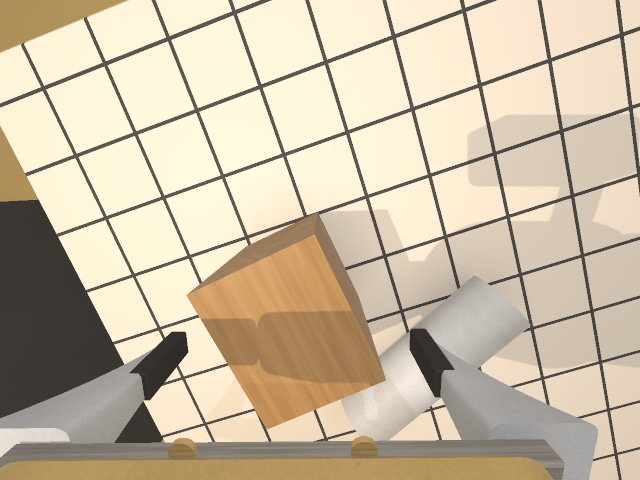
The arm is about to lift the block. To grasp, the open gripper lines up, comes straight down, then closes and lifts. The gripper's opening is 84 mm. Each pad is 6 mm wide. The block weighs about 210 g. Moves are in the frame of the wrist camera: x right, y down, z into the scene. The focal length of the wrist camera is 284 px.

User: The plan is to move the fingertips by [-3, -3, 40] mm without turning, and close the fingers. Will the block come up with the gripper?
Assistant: Yes.

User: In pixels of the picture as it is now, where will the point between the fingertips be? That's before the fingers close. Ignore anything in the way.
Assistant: [298, 306]

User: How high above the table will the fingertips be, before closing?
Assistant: 57 mm

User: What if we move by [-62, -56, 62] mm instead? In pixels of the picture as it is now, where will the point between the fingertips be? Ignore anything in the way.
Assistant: [201, 210]

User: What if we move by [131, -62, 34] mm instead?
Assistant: [567, 191]

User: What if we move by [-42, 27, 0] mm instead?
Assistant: [187, 412]

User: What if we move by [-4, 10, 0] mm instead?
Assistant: [287, 366]

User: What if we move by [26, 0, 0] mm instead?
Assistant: [367, 340]

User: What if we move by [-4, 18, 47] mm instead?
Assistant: [298, 342]

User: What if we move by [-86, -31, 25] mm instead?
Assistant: [117, 255]

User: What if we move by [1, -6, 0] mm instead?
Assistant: [299, 323]
